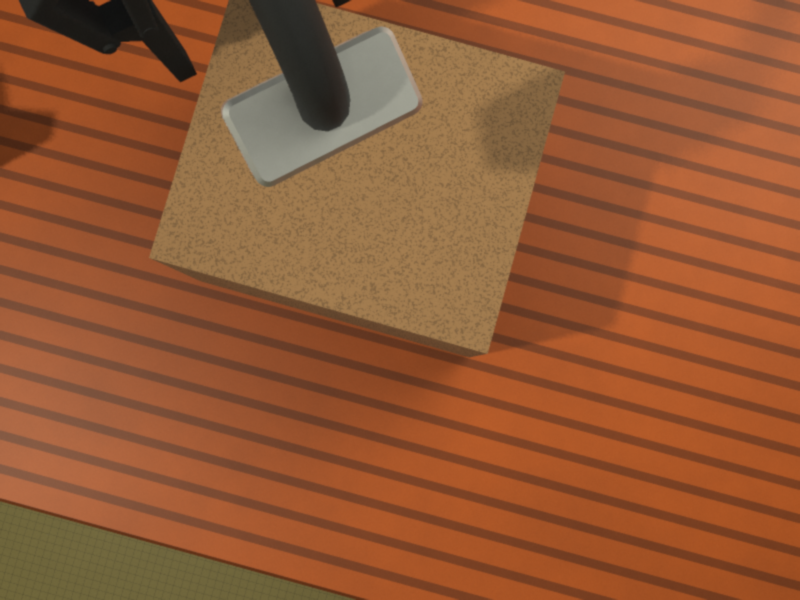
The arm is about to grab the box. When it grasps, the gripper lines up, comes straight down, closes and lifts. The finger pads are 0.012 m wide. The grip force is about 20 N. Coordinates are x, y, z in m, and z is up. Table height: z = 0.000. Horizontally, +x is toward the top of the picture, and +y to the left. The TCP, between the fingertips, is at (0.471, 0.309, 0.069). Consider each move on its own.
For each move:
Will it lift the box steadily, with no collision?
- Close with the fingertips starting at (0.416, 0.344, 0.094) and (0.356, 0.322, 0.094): No.
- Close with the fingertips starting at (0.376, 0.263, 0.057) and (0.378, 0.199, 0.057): No.
